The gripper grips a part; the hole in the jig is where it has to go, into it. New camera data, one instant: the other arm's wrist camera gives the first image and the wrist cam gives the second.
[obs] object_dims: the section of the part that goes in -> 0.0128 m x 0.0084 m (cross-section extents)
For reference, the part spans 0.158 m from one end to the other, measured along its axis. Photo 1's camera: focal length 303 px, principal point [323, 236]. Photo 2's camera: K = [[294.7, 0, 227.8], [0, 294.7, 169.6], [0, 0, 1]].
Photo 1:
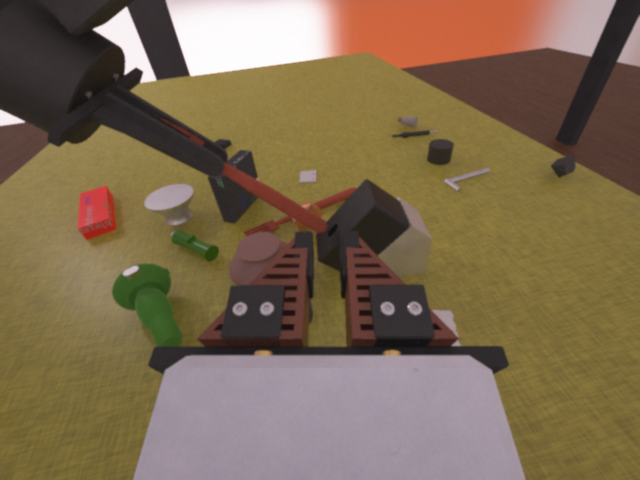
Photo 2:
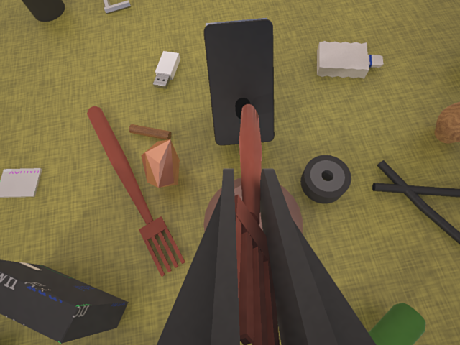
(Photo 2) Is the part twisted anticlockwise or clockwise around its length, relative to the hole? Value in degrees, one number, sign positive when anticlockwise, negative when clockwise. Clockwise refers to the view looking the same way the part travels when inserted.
27
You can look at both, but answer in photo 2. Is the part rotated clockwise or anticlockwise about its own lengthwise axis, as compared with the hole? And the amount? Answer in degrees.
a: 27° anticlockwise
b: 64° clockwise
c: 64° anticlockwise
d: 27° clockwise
a
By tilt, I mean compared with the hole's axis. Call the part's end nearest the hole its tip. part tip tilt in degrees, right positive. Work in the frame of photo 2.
3
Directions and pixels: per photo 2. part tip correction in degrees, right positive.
-3
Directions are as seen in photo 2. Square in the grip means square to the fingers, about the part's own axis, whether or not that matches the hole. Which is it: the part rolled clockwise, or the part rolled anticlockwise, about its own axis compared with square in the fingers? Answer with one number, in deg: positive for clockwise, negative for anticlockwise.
-32
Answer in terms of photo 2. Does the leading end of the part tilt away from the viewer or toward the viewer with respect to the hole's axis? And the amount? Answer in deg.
1° away
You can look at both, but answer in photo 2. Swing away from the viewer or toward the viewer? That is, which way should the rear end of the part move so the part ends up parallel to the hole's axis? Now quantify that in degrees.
1° away
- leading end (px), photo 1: [324, 228]
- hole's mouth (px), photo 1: [332, 230]
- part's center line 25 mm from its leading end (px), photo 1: [302, 215]
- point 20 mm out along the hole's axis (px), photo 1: [315, 220]
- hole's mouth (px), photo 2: [243, 108]
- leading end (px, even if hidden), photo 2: [250, 112]
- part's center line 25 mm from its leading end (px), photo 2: [250, 123]
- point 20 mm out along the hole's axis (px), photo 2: [244, 117]
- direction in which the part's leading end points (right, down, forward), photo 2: [0.06, -0.44, 0.90]
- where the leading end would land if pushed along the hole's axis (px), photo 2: [249, 108]
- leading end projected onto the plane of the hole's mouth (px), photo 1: [333, 233]
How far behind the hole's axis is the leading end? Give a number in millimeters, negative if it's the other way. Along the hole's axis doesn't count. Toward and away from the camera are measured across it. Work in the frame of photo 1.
-3
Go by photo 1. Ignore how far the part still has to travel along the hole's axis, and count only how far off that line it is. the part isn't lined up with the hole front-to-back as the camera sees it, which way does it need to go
back, away from the camera
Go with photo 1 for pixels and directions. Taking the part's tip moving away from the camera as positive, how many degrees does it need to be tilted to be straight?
3°
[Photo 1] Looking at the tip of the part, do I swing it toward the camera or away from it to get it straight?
Away
